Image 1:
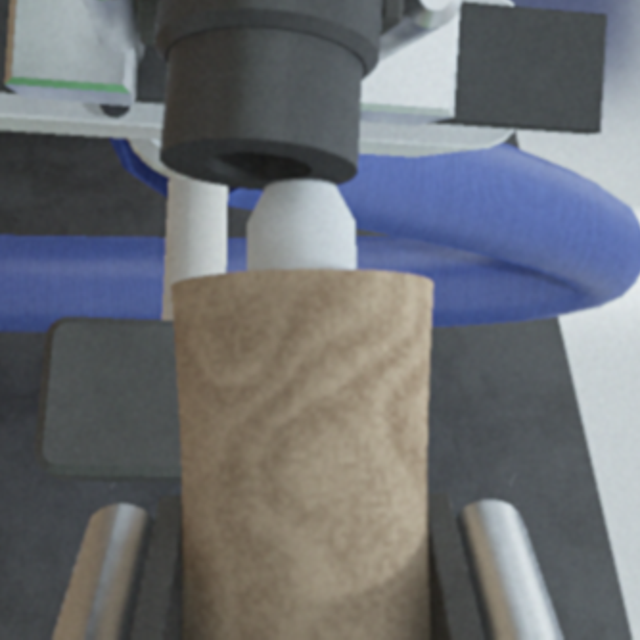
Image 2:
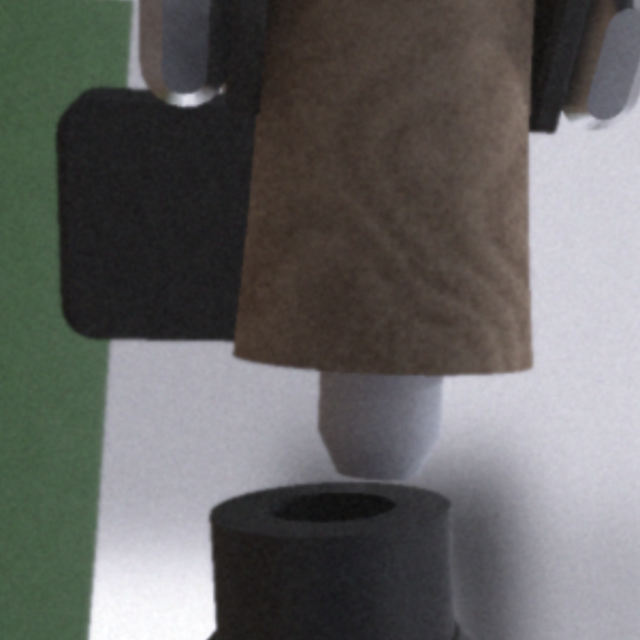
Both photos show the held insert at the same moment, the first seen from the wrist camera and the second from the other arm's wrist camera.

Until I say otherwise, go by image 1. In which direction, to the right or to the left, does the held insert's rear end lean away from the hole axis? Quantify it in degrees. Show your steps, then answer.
Leading end at x=300, y=188
30 mm back along its center line: x=304, y=545
If it were straight, that would be at x=278, y=545
The difference has a component of 26.9 px to the right
At about 12.2 px/mm, that's 26.9 / 12.2 = 2.2 mm
Its rear end leans asin(2.2 / 30) = 4° that way, so its leading end points to the left
Final answer: right, 4°
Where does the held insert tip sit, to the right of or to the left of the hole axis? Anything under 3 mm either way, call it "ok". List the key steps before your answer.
Leading end at x=300, y=188, hole at x=258, y=167
Gap along the axis ≈ 2.1 mm
Pushed straight in, it lands at x=301, y=166
Its miss has a component of 43.0 px to the right
Scale that way ≈ 11.03 px/mm
Offset = 43.0 / 11.03 = 3.9 mm
Final answer: right
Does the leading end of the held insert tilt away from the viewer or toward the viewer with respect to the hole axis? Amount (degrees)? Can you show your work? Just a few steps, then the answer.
If it were straight, the held insert would be seen about 76° from end-on
It's seen about 77° from end-on
Its rear end leans 77 - 76 = 1° away from the viewer, so its leading end points toward the viewer
Final answer: toward, 1°
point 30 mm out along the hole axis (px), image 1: x=233, y=513
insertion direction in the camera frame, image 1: [0.06, -0.97, 0.25]
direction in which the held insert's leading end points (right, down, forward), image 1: [-0.01, -0.97, 0.23]
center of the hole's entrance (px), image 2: x=330, y=506
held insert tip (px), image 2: x=377, y=472
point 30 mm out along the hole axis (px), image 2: x=314, y=100
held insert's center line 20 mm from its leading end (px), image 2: x=388, y=209
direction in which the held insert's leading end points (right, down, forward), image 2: [-0.04, 0.99, 0.12]
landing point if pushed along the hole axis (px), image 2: x=378, y=499
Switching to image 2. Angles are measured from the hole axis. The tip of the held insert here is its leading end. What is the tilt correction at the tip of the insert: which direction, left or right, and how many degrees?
Right, 4°
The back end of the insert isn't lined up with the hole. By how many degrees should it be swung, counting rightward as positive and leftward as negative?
-4°
